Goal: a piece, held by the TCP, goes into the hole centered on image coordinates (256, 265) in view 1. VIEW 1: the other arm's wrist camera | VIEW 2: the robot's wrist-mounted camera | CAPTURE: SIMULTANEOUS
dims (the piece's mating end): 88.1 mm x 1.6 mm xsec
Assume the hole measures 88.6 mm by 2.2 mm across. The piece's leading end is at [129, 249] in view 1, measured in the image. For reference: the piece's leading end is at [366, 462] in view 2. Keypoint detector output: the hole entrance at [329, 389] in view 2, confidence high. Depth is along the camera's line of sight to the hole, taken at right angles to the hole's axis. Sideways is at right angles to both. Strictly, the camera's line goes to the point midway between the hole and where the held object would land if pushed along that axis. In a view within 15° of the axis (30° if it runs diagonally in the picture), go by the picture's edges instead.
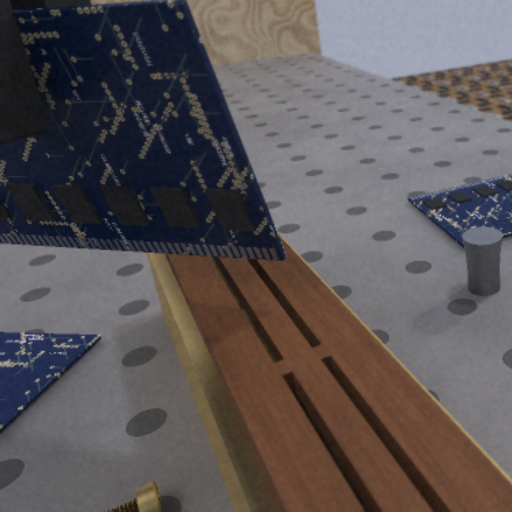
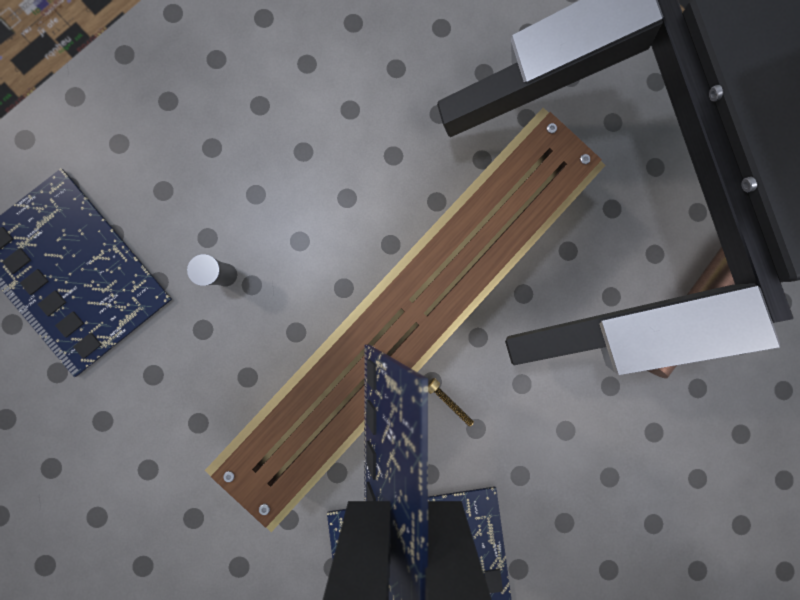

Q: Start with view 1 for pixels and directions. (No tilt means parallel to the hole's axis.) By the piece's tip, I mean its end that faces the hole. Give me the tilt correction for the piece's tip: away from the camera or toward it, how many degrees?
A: Toward the camera, 10.6°
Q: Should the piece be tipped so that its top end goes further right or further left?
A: right
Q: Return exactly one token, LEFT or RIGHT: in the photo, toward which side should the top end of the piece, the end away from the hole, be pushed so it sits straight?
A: RIGHT
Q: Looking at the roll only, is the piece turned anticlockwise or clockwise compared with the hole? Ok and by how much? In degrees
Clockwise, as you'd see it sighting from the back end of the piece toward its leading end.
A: 42.8° anticlockwise
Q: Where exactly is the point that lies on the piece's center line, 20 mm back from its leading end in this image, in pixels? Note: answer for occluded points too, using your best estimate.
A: [92, 186]
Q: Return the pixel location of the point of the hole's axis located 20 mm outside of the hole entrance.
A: [243, 198]
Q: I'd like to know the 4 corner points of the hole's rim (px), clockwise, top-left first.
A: [215, 216], [222, 215], [318, 340], [309, 344]
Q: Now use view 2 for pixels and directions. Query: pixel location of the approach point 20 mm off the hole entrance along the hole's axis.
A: [319, 402]
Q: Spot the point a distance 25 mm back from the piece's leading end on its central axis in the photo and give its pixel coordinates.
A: [381, 499]
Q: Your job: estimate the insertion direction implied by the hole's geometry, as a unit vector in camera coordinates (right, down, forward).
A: [-0.03, 0.03, 1.00]
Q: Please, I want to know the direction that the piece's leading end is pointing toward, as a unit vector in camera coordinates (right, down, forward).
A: [-0.28, 0.01, 0.96]
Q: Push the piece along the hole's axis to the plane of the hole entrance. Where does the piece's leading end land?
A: [368, 449]
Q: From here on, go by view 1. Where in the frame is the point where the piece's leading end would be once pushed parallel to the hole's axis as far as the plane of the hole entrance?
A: [140, 288]
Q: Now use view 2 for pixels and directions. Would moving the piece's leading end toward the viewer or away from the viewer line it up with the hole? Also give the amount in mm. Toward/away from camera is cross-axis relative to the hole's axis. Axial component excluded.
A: 17.3 mm toward
